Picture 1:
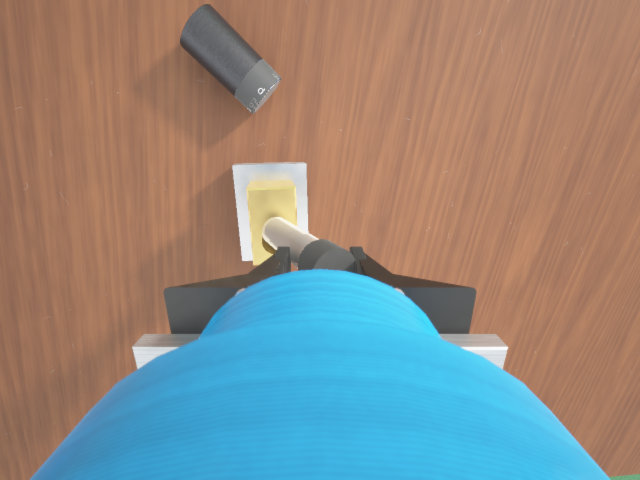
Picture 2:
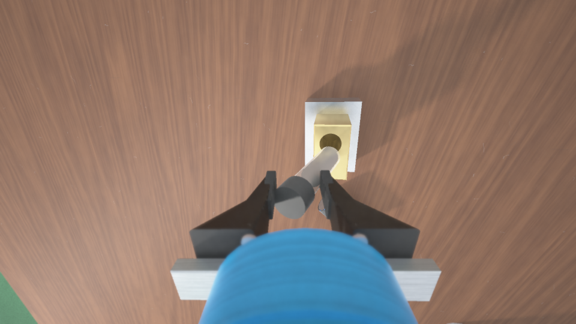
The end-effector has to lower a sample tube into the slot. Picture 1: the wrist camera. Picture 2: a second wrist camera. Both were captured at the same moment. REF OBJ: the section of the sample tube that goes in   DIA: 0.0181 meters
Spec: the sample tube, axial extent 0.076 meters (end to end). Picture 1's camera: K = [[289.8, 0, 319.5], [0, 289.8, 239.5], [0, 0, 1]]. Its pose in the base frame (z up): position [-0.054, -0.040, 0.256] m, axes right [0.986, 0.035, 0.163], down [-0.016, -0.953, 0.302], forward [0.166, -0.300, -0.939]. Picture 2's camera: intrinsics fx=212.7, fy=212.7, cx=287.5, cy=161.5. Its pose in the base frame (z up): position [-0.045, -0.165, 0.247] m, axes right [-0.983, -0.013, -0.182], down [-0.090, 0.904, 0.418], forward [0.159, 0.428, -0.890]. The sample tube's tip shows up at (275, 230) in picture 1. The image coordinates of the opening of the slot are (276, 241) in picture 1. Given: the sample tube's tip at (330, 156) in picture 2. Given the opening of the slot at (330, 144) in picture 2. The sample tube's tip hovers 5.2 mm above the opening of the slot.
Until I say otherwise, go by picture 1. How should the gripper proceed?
Tilt the sample tube's tail end 18° to the left, pivoting on its tip. Shift the sample tube 9.1 mm away from the viewer. Then push it straight in.
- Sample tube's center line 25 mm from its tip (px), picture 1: (289, 240)
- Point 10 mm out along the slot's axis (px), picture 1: (276, 246)
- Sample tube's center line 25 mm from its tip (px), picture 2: (319, 167)
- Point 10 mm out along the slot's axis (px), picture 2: (330, 148)
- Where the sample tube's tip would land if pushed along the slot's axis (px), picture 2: (330, 153)
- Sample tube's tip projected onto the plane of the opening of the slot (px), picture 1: (275, 228)
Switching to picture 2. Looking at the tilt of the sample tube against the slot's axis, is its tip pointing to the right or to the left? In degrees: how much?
Right, 18°
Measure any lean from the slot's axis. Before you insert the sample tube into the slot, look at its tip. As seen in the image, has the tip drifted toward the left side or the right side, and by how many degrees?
The right side, 18 degrees
